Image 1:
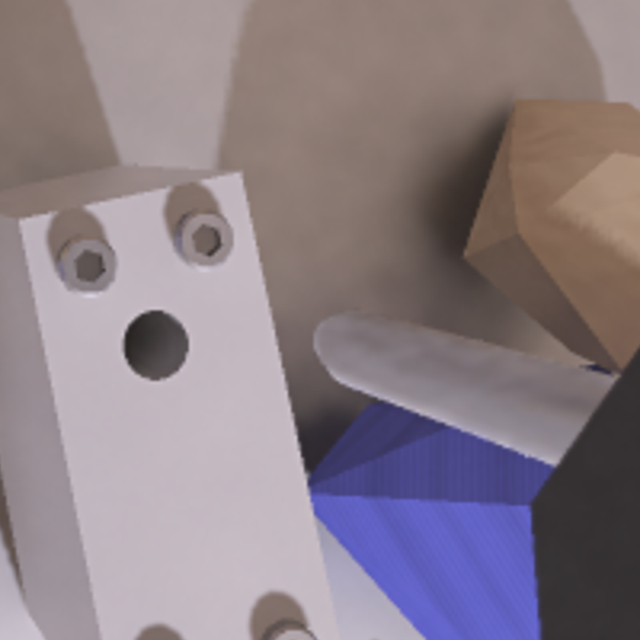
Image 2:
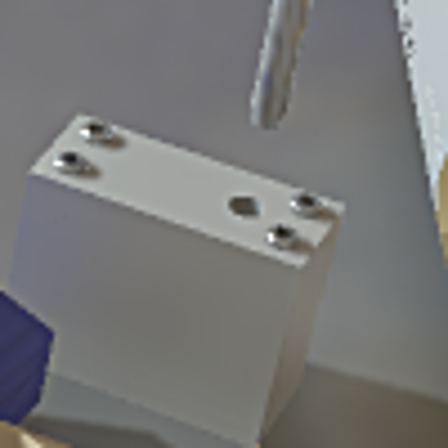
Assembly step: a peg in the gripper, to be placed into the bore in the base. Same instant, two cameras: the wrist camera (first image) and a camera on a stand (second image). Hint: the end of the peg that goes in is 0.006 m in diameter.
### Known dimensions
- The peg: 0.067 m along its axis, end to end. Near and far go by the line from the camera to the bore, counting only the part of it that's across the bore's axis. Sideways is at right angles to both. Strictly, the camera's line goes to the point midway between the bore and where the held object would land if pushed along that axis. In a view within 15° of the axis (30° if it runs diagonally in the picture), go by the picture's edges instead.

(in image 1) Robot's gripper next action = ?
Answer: Move the peg 6.0 mm toward the bottom of the picture and 5.9 mm toward the viewer. Then guide it straight in.
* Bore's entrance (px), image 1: x=155, y=345
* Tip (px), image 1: x=335, y=341
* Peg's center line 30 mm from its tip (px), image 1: x=572, y=418
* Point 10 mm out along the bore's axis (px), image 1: x=191, y=361
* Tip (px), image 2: x=265, y=123
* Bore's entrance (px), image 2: x=246, y=206
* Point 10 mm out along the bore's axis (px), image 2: x=257, y=159
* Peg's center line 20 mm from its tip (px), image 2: x=287, y=23
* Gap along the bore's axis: 22.8 mm
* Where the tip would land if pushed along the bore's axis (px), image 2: x=239, y=232
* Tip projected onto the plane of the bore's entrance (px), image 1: x=230, y=307
